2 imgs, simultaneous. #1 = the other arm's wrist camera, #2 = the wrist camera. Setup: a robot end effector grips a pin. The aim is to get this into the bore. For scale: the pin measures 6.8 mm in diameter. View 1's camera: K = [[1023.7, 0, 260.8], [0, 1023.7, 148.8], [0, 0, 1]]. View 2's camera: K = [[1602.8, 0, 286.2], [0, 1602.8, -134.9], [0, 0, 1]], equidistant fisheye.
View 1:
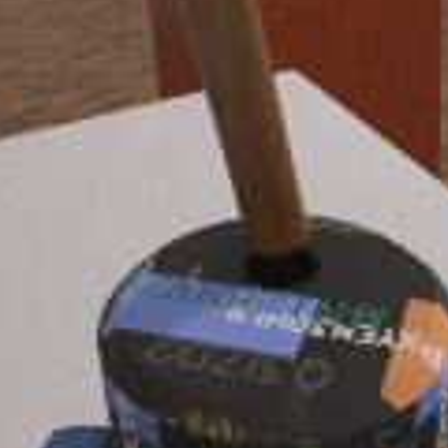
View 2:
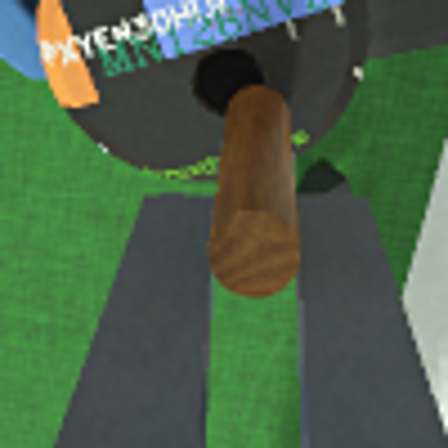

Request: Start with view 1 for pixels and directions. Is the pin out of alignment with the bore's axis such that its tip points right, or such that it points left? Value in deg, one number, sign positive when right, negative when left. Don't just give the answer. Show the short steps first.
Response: Tip at (277, 233)
20 mm back along its center line: (239, 84)
If it were straight, that would be at (269, 62)
The difference has a component of 30.3 px left
At about 10.25 px/mm, that's 30.3 / 10.25 = 3.0 mm
Its back end leans asin(3.0 / 20) = 9° that way, so its tip points right
Final answer: +9
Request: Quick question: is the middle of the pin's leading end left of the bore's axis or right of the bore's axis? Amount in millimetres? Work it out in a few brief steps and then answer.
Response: Tip at (277, 233), bore at (281, 265)
Gap along the axis ≈ 1.0 mm
Pushed straight in, it lands at (278, 240)
Its miss has a component of 1.6 px left
Scale that way ≈ 9.39 px/mm
Offset = 1.6 / 9.39 = 0.2 mm
Final answer: 0.2 mm left
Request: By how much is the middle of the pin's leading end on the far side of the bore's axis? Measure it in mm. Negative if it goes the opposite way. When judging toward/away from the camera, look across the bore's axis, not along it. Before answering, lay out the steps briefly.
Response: View 1: tip at (277, 233), bore at (281, 265)
View 2: tip at (257, 116), bore at (229, 81)
Let g be the gap along the axis, d the offset away from view 1's camera, and s the offset to the right in view 1
s ≈ -0.2 mm
In view 1 it looks 3.5 mm out along the axis: 0.83 g + 0.56 d = 3.5
In view 2 it looks 3.3 mm across the axis (right is positive): 0.66 d - 0.75 s = 3.3
Solving: g = 1.0 mm, d = 4.8 mm
Final answer: +4.8
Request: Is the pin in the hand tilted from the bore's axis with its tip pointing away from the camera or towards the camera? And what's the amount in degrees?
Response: 11° away
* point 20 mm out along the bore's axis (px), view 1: (272, 91)
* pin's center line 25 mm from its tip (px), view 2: (256, 164)
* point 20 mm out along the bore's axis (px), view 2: (224, 162)
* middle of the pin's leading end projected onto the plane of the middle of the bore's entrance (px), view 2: (257, 112)
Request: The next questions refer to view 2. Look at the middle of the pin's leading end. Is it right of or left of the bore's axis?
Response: right
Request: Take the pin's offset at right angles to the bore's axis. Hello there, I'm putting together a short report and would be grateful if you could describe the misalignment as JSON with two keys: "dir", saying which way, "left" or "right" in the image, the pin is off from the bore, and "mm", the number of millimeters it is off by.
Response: {"dir": "right", "mm": 3.2}
